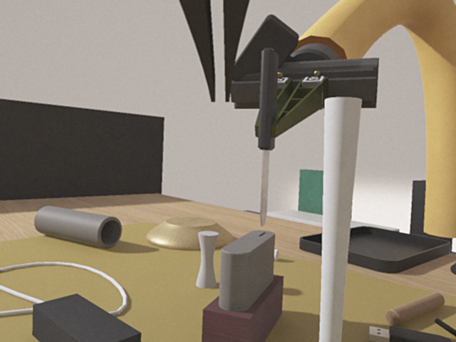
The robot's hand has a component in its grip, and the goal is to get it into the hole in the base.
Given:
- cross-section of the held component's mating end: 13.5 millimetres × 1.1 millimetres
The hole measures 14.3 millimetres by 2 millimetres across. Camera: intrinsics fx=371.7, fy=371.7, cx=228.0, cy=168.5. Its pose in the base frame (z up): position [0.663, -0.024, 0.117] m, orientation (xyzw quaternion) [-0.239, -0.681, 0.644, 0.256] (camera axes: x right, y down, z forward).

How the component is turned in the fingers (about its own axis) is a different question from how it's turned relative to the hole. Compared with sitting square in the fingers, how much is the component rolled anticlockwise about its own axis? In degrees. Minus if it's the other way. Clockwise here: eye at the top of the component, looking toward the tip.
0
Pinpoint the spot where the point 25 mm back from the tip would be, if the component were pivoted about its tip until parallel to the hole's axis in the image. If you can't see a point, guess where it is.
[264, 189]
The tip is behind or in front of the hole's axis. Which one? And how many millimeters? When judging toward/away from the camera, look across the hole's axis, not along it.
Hard to tell from this view: somewhere between 10.0 mm in front and 4.0 mm behind. I'd look again from closer, or from another side.
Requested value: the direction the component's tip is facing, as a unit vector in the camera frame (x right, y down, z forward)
[-0.04, 1.00, 0.04]
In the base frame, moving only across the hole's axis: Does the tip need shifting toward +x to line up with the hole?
No
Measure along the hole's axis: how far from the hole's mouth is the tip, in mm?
6.6 mm
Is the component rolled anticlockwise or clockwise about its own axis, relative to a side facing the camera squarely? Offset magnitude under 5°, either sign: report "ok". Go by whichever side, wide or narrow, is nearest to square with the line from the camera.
Clockwise
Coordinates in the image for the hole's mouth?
[262, 234]
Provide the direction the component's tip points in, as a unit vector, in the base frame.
[0.00, 0.00, -1.00]
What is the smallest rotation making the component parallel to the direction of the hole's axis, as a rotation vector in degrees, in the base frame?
[0, 0, 0]
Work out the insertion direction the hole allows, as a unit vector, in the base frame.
[0.00, 0.00, -1.00]
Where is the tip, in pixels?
[263, 225]
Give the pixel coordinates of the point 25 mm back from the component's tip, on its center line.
[264, 189]
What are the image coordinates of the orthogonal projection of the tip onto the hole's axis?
[262, 225]
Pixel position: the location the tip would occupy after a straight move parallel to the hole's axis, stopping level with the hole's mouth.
[262, 235]
